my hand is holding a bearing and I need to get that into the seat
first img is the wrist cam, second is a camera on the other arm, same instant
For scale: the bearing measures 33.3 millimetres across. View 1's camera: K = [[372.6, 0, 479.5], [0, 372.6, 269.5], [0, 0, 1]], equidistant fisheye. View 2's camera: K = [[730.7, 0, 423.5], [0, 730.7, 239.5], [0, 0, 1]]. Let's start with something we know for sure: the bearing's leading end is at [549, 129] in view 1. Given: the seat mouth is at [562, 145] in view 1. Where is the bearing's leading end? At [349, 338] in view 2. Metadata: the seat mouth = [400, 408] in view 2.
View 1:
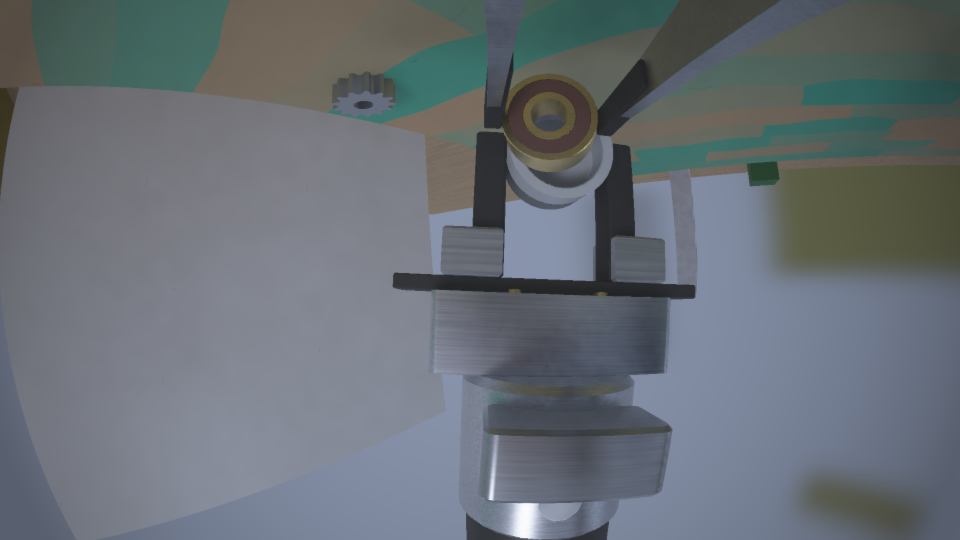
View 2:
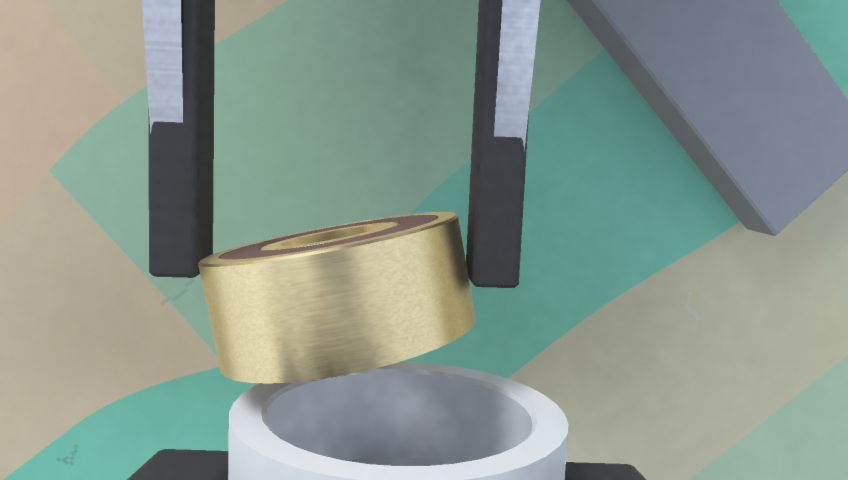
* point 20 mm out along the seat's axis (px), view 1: [576, 127]
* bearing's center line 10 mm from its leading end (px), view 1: [549, 119]
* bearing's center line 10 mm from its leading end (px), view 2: [335, 264]
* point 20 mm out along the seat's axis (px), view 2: [406, 253]
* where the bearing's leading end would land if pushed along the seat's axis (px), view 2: [348, 398]
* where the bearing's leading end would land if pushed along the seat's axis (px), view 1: [545, 136]
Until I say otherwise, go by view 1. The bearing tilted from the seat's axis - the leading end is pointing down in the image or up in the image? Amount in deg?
down, 1°
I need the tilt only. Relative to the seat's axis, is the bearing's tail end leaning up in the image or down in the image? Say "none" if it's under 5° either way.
none
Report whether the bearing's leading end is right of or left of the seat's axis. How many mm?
left, 6.8 mm
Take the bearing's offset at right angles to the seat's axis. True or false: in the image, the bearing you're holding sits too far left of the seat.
True
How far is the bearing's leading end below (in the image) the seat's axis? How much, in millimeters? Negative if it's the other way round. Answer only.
-3.4
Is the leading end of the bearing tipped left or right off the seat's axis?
right
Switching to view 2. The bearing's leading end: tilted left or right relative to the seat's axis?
right
